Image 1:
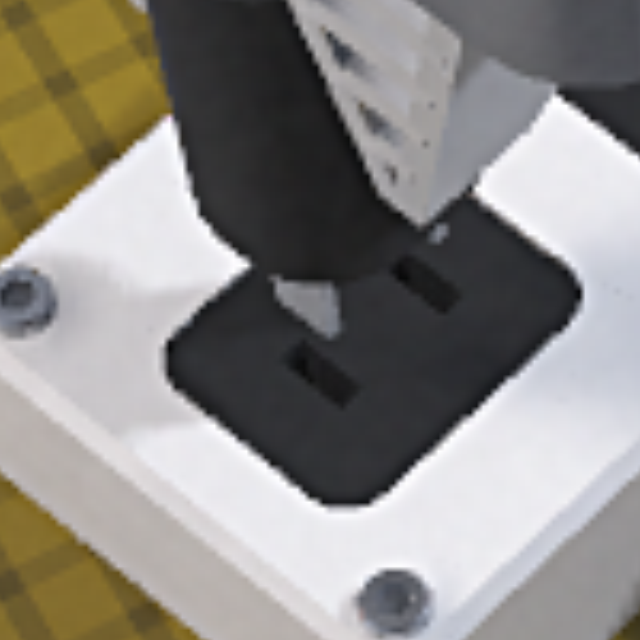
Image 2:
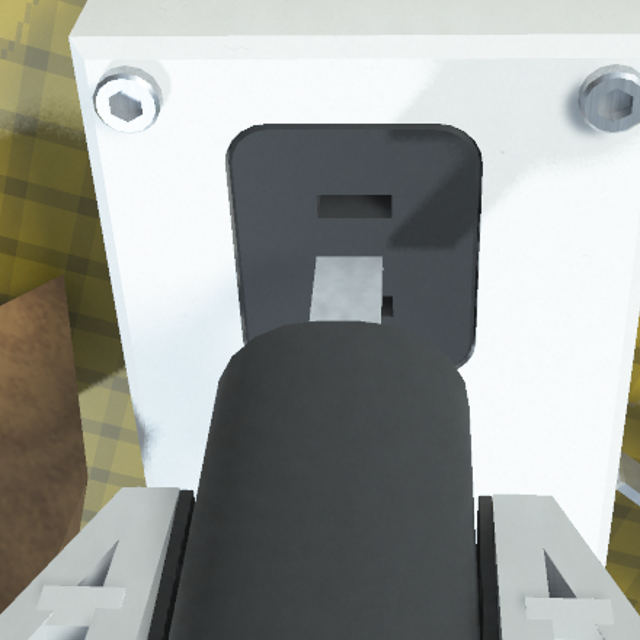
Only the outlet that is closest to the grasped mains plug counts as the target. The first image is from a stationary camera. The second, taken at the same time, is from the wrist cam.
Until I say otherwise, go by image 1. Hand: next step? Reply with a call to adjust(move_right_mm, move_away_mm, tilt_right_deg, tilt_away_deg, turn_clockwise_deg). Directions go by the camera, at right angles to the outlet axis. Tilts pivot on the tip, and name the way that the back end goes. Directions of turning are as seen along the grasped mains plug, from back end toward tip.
adjust(-0.1, -0.1, 0, 0, 0)

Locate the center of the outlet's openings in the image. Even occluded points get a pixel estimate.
[372, 327]

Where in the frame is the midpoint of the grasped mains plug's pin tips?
[362, 268]

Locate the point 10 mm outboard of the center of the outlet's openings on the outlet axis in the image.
[360, 265]

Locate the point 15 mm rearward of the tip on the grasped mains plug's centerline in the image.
[342, 172]

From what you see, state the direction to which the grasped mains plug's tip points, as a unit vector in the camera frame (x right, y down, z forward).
[0.03, 0.52, 0.86]

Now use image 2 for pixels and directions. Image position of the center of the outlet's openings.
[356, 257]

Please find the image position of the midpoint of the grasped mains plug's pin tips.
[351, 313]

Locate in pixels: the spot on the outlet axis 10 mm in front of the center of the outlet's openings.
[351, 316]

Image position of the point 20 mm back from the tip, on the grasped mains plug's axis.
[341, 454]

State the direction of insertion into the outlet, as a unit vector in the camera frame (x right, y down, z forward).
[0.06, -0.60, 0.80]

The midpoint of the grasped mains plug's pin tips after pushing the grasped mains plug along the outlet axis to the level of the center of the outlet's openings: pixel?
[356, 258]

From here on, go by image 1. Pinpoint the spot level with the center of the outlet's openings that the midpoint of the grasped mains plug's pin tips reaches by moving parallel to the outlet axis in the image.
[372, 325]

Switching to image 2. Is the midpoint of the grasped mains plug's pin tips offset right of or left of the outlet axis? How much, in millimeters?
0.1 mm right

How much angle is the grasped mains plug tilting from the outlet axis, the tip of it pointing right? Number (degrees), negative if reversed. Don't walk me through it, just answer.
0
